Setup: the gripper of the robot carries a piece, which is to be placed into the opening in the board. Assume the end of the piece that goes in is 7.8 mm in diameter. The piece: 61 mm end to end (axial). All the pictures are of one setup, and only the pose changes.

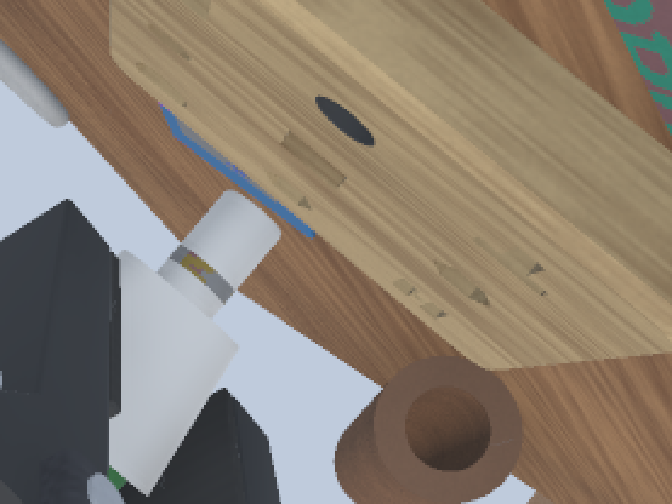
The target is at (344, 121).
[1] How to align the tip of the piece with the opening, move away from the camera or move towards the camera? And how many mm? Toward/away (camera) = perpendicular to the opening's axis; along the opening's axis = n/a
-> 1 mm away
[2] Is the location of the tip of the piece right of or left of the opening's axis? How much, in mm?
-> 1 mm left
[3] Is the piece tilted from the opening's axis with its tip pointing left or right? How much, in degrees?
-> 0°

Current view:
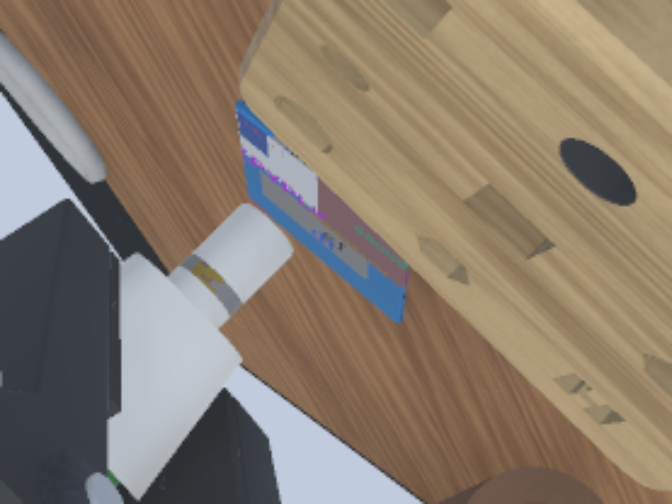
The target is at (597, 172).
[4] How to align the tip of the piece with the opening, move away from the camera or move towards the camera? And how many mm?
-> 27 mm towards
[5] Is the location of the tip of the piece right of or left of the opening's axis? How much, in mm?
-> 19 mm left
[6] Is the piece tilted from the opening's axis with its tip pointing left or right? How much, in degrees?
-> 0°

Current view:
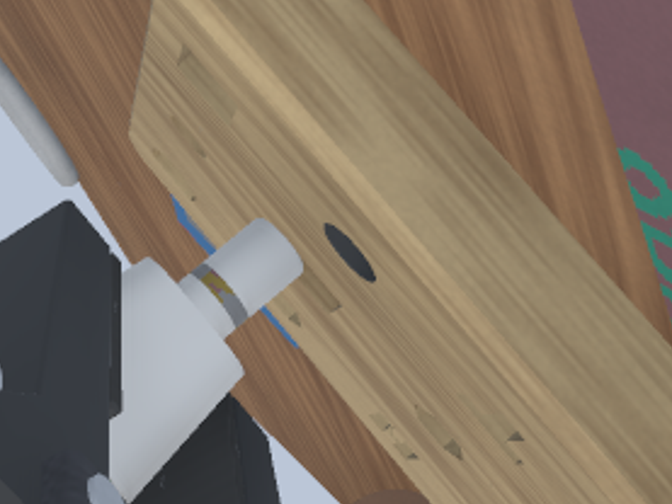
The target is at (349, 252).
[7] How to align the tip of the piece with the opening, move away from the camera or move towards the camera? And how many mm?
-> 1 mm towards
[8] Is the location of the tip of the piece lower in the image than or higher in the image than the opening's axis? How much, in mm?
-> 5 mm higher
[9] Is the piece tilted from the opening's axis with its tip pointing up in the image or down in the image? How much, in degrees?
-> 0°

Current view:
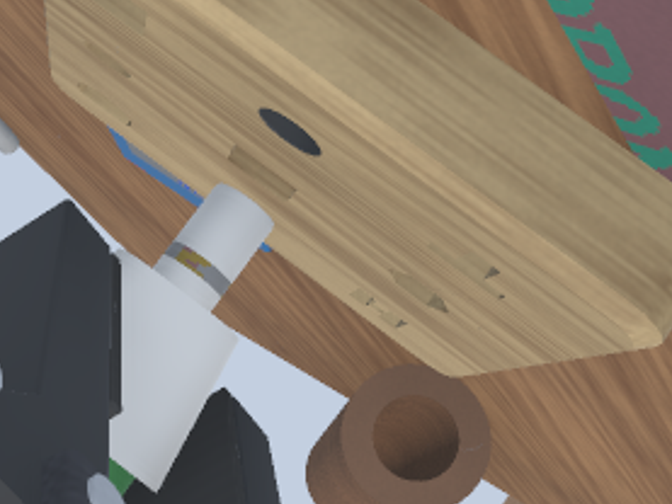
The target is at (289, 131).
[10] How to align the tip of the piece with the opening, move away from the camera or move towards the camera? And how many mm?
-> 3 mm towards
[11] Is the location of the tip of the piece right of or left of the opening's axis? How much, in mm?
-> 1 mm right
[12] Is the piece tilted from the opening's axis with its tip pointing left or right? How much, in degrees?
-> 0°

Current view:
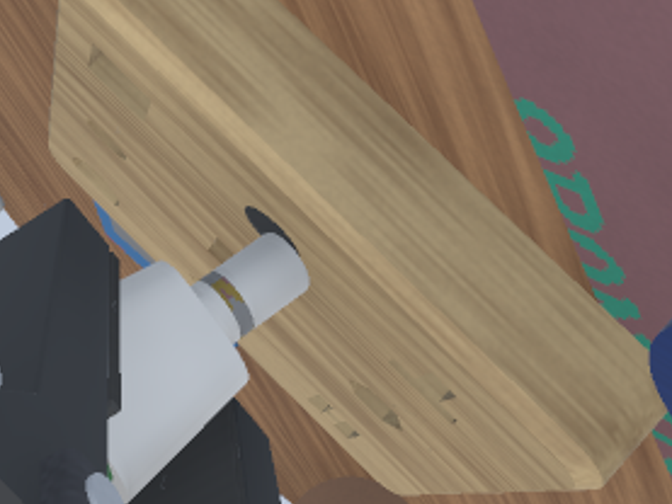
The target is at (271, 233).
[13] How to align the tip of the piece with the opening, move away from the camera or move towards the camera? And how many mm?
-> 1 mm towards
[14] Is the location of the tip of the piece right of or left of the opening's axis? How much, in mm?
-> 3 mm right
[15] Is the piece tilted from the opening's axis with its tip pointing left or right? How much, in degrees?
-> 9° right

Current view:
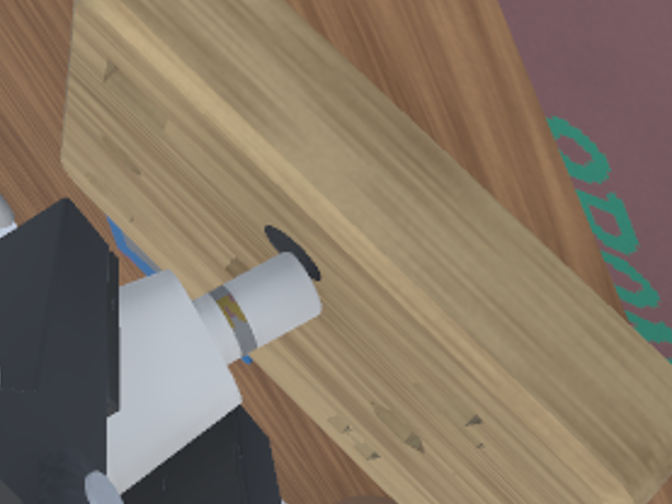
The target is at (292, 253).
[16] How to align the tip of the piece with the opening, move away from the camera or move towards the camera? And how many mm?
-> 1 mm towards
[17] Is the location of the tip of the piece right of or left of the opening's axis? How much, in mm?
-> 3 mm right
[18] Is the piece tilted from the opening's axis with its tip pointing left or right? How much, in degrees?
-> 17° right

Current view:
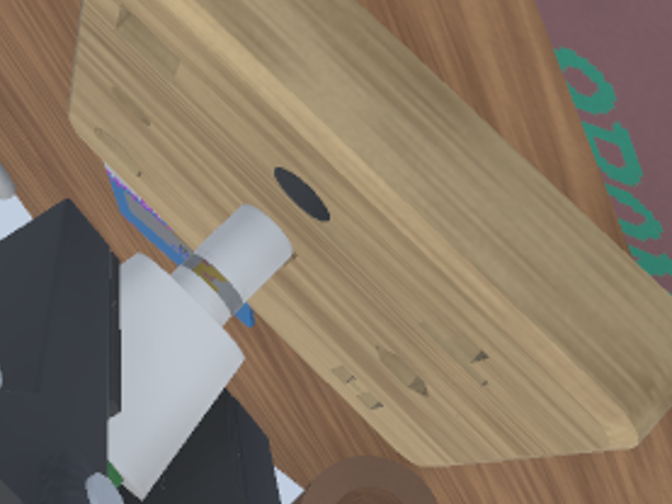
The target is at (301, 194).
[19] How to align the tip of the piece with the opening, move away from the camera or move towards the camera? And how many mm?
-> 0 mm
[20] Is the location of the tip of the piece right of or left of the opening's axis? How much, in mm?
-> 0 mm
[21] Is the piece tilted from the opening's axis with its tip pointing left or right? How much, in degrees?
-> 0°

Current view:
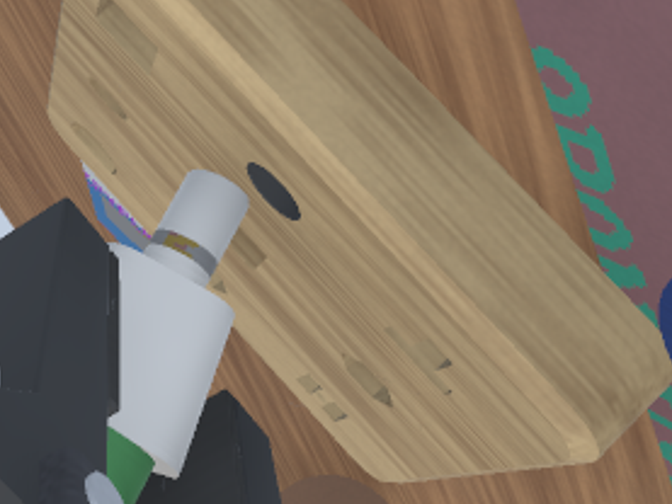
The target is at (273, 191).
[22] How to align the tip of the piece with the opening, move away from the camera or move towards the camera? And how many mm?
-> 3 mm towards
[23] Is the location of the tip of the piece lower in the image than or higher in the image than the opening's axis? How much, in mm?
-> 4 mm higher
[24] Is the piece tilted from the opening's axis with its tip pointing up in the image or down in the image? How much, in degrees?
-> 19° up
